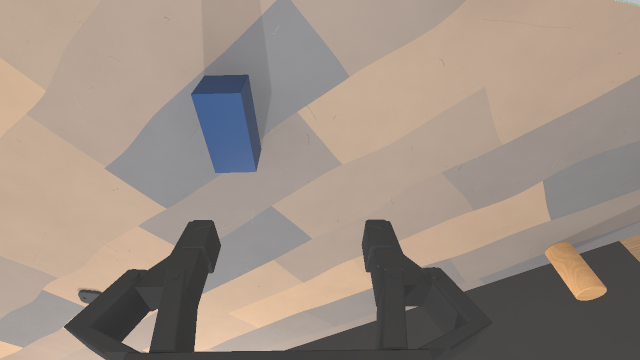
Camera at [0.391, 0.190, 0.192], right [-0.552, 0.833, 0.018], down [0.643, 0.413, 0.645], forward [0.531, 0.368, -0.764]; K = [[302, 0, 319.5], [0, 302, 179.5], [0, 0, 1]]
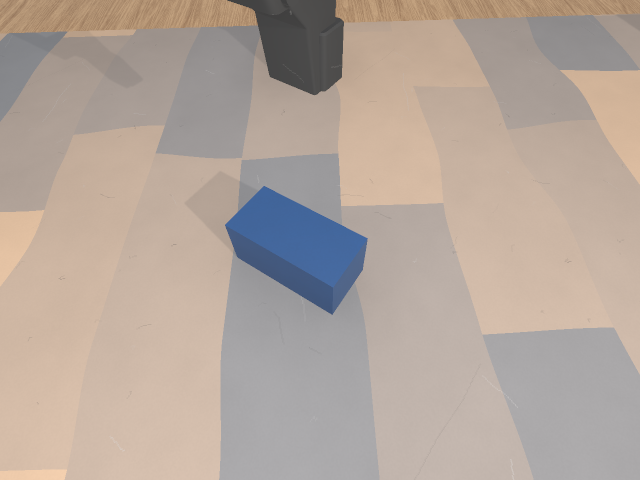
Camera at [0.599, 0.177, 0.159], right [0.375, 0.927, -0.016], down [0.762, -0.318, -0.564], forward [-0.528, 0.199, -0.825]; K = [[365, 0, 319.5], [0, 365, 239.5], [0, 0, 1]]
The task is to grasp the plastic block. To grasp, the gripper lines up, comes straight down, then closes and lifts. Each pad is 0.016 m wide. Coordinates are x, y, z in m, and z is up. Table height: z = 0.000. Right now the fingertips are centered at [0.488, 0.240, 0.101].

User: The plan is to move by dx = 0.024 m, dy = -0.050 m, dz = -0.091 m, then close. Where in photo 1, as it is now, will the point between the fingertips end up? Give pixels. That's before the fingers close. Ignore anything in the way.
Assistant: [216, 122]

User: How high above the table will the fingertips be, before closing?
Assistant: 0.010 m

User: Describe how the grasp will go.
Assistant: It's held firmly, and lifts cleanly.
